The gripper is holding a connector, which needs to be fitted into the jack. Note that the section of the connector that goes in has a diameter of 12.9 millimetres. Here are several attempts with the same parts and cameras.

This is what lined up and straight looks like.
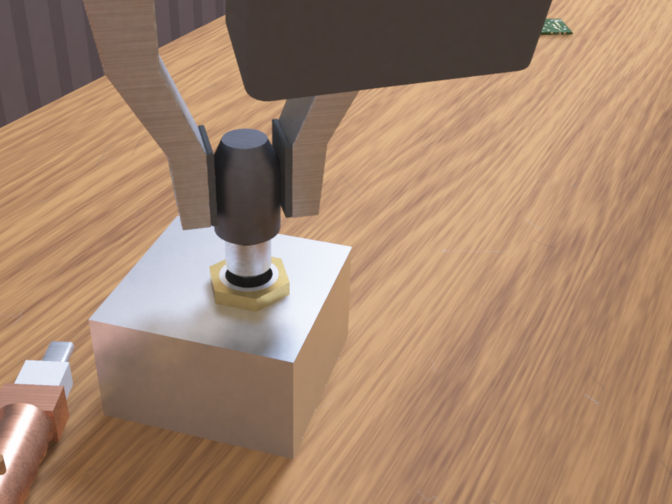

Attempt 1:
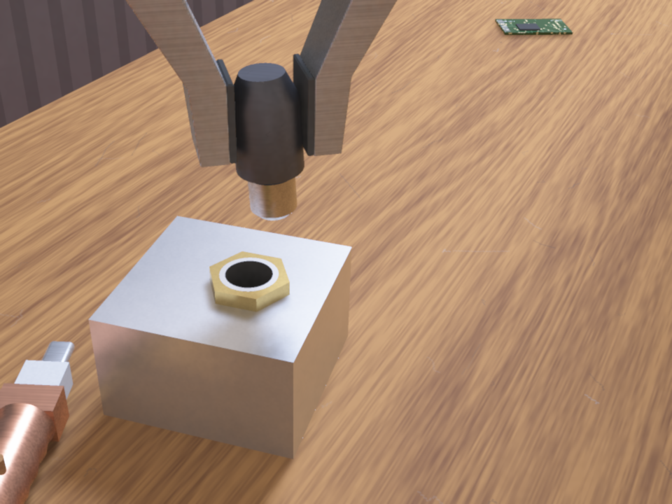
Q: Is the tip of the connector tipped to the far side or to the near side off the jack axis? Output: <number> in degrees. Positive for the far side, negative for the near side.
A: 0.7
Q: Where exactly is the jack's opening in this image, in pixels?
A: (249, 274)

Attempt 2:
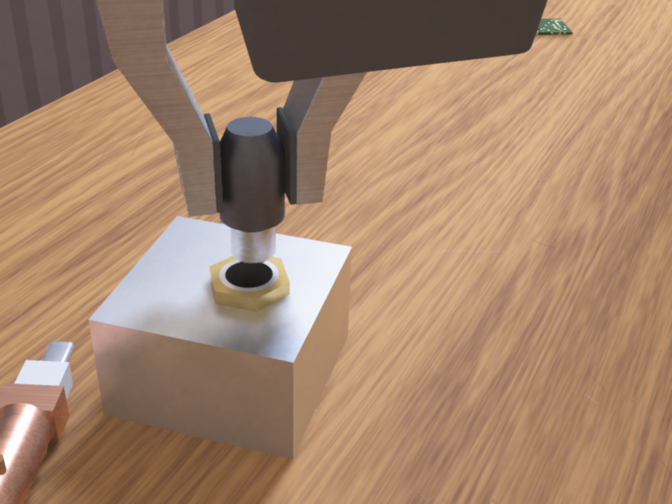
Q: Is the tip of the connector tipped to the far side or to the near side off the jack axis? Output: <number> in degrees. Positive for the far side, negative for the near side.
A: 0.0
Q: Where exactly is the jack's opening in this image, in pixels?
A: (249, 274)

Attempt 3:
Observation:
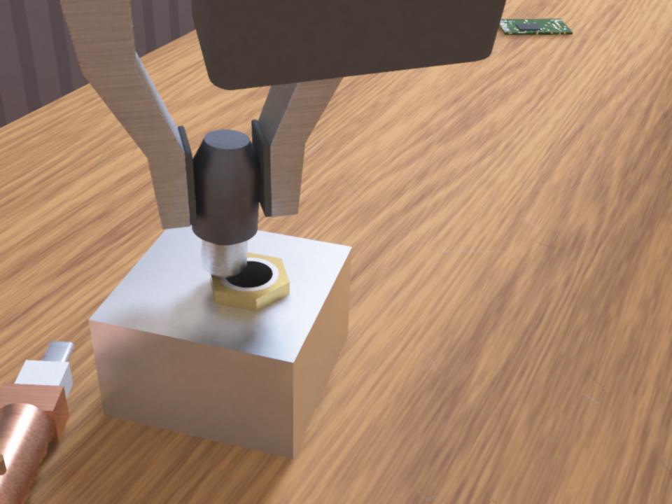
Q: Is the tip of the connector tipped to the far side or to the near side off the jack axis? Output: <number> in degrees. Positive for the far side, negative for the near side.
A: -0.4
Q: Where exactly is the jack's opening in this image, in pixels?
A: (249, 274)

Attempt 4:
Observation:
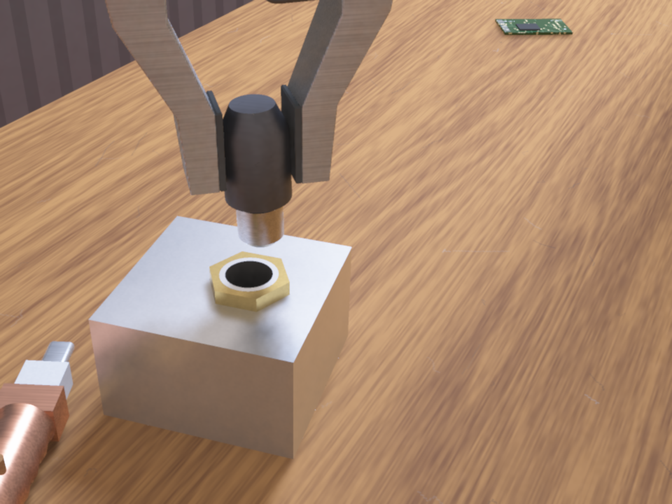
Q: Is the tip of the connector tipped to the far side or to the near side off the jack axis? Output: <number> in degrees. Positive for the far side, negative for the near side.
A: 0.3
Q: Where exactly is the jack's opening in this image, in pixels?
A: (249, 274)

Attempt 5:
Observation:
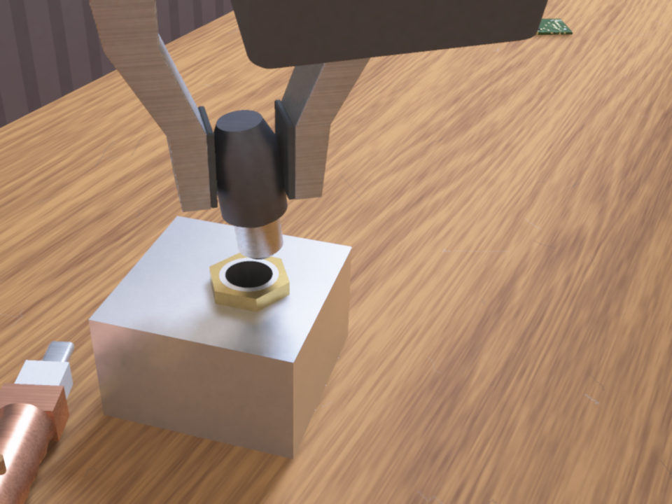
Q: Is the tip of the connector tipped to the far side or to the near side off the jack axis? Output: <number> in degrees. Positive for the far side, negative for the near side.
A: 1.7
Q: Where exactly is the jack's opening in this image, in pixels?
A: (249, 274)

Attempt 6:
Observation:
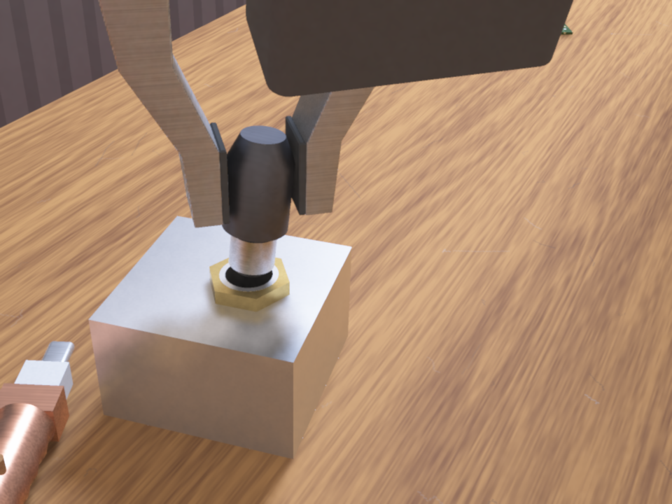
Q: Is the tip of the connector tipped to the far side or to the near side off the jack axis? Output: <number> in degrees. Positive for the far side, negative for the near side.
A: -2.5
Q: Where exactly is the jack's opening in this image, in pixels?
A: (249, 274)

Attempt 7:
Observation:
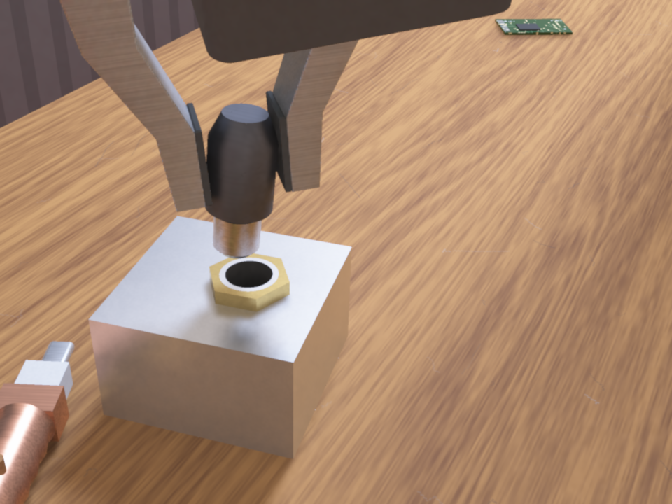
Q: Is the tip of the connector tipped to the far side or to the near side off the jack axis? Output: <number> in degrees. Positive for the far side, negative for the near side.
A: -0.7
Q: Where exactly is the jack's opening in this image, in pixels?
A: (249, 274)
